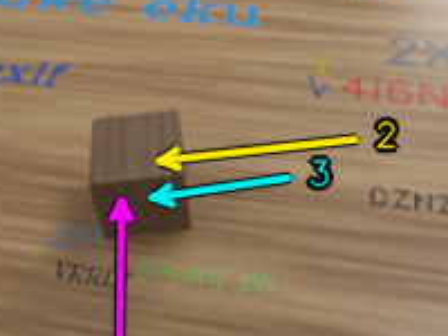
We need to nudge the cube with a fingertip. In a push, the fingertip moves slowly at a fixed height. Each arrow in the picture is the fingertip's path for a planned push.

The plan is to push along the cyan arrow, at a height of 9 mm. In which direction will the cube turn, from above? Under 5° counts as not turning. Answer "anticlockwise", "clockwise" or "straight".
clockwise

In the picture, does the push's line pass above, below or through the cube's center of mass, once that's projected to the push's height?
Below it

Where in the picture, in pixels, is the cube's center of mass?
(142, 174)

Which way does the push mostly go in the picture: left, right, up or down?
left
